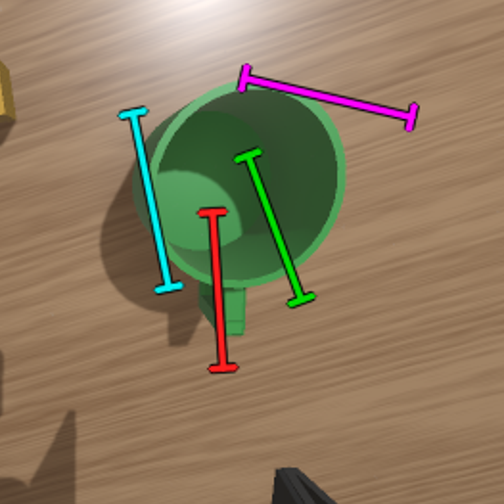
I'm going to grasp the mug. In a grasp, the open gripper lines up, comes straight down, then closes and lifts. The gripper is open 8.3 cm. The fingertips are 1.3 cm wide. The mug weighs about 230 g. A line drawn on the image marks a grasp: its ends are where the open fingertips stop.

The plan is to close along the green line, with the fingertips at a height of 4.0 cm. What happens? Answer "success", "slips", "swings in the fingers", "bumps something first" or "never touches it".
swings in the fingers
